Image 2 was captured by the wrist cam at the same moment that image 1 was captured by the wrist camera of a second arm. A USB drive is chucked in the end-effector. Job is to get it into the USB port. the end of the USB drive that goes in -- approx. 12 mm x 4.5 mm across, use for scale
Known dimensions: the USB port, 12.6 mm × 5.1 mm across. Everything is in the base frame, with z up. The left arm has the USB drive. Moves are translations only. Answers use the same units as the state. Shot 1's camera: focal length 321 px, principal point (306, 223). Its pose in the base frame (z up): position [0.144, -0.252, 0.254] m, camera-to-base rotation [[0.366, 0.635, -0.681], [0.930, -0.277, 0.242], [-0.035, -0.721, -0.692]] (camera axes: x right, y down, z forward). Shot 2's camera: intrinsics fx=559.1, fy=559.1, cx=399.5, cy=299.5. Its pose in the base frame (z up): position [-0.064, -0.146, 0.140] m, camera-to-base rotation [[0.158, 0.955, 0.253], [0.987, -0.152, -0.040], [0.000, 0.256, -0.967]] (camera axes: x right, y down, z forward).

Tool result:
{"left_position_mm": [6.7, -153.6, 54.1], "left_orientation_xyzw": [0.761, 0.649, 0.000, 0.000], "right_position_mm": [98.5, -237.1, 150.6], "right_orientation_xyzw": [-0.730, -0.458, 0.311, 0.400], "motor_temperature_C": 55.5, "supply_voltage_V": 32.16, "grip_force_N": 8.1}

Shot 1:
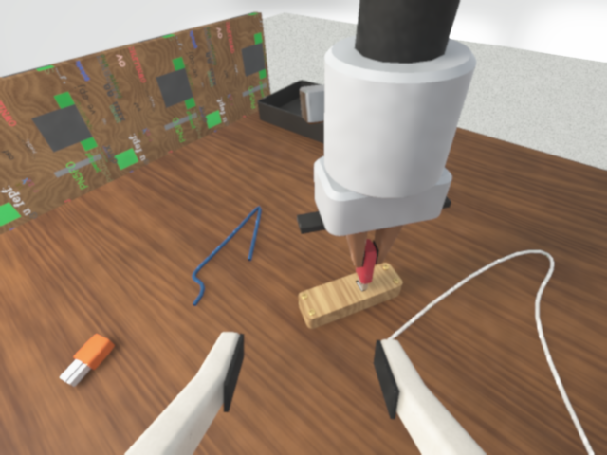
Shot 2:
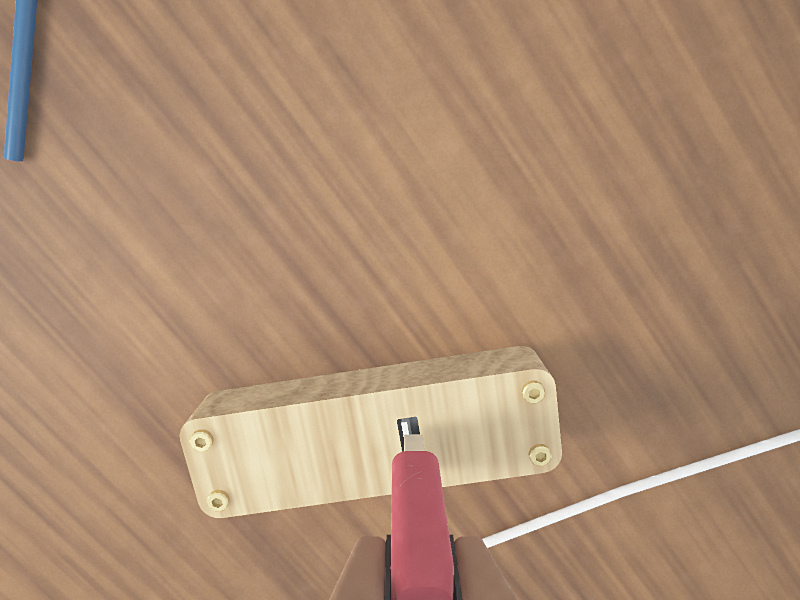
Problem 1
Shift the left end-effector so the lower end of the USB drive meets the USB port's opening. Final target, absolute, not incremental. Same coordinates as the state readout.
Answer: [4.6, -153.8, 50.2]
